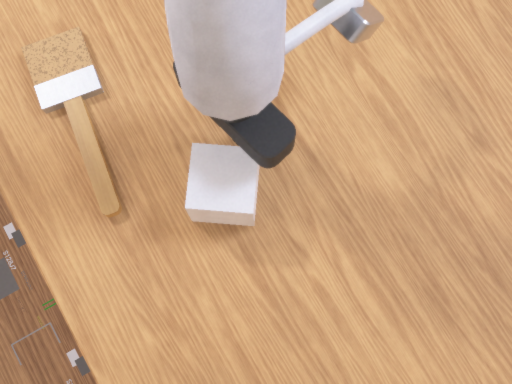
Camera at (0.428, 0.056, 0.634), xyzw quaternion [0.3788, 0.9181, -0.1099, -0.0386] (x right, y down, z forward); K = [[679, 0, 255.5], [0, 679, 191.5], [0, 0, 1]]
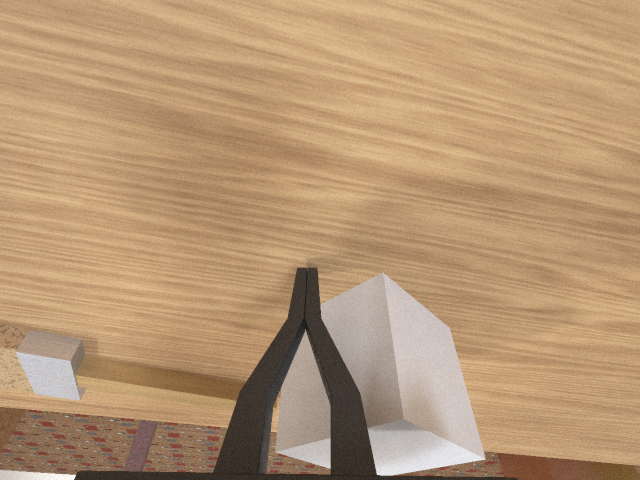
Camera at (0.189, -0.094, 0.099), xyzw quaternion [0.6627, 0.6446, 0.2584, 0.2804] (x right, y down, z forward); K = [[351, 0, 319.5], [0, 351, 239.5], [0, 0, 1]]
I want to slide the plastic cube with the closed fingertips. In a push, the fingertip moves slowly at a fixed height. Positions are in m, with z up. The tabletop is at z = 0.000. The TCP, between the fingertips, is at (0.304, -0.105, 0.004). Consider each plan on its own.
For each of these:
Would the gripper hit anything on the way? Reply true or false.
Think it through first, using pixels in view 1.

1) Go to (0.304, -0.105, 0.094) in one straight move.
Path of the gripper's tip: (238, 139) to (234, 106)
Height above the table: 0.004 m to 0.094 m
Nothing is in the way.
Answer: false

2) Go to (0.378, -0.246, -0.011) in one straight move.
Path of the gripper's tip: (238, 139) to (89, 99)
Height above the table: 0.004 m to -0.011 m
After 0.043 m, a finger hits the table at (194, 131).
Answer: true
